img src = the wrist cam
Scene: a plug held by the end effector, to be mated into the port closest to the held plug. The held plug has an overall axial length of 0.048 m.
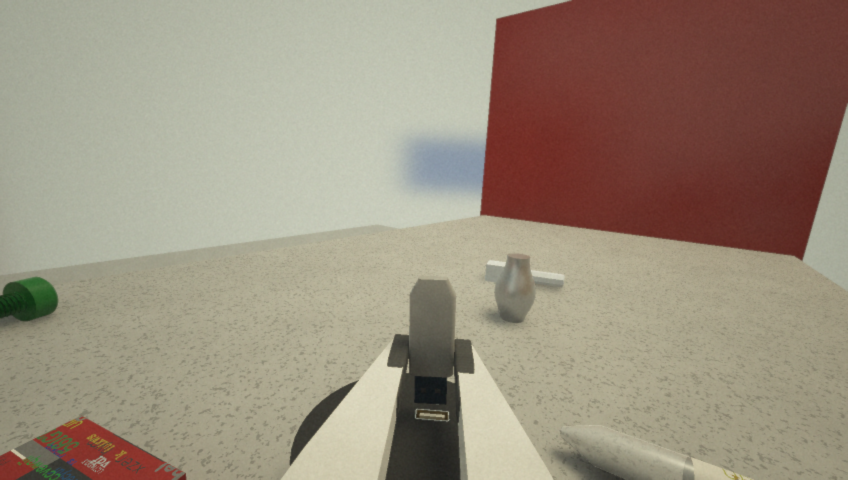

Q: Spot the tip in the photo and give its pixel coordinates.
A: (430, 400)
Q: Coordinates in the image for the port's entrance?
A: (432, 415)
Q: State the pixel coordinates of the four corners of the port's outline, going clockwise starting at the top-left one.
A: (416, 409), (448, 411), (448, 420), (415, 418)
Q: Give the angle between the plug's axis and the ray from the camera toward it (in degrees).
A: 54
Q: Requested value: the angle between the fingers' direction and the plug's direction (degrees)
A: 91
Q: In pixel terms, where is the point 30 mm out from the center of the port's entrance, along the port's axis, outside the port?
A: (436, 343)
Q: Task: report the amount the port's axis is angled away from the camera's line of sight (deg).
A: 51
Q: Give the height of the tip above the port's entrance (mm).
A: 7
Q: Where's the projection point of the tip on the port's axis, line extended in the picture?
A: (433, 399)
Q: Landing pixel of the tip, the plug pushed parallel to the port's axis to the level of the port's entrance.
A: (429, 415)
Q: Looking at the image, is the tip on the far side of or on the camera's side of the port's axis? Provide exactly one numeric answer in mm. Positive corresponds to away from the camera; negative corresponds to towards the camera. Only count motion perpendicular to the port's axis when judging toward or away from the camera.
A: 0
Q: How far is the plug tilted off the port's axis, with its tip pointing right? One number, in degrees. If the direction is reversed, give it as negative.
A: 2
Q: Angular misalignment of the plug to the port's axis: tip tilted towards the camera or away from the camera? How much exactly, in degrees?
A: 1° towards
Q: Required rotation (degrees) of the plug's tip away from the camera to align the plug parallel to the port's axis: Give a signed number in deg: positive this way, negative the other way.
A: 1
